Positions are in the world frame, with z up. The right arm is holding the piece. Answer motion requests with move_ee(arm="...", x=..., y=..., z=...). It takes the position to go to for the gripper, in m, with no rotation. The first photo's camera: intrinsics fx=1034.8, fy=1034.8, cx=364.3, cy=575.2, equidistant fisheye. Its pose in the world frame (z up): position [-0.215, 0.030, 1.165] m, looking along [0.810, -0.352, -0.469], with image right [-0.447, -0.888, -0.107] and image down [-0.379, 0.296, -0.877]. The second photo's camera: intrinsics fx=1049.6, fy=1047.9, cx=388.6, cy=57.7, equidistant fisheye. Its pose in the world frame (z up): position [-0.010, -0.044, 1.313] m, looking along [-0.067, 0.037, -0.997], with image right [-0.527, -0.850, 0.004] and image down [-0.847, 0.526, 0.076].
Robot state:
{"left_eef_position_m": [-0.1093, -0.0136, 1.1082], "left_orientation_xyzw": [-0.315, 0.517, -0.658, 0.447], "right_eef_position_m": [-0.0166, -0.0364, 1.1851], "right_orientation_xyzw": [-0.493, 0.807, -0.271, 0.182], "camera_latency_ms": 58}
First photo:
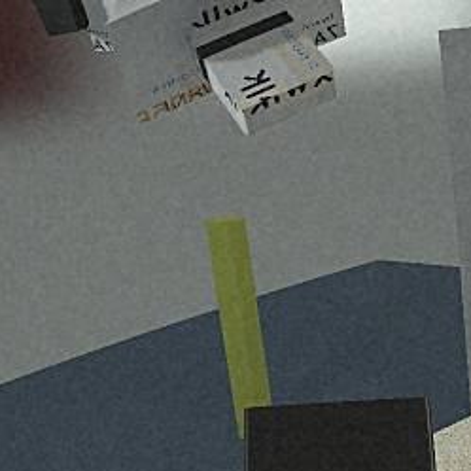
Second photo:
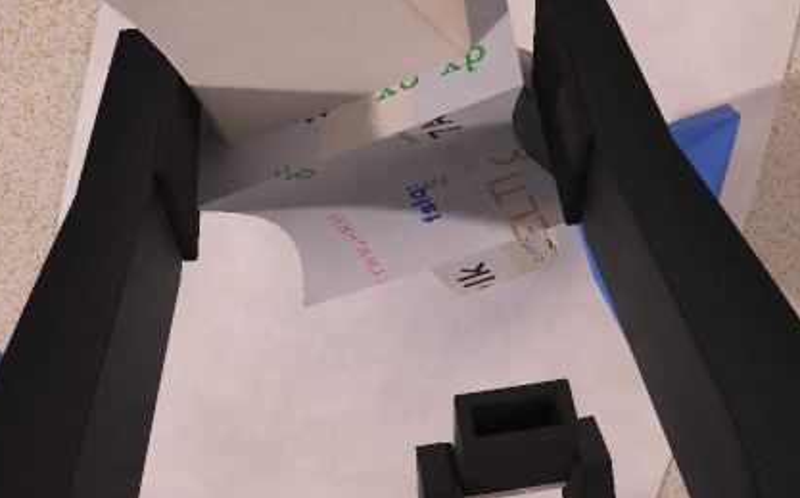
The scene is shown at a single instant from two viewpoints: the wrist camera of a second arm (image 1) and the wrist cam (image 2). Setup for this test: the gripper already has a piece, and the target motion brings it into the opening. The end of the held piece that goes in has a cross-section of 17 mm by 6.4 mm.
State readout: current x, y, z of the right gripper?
[-0.0166, -0.0364, 1.1851]
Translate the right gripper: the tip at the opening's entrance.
move_ee(arm="right", x=-0.0578, y=-0.0202, z=1.1437)
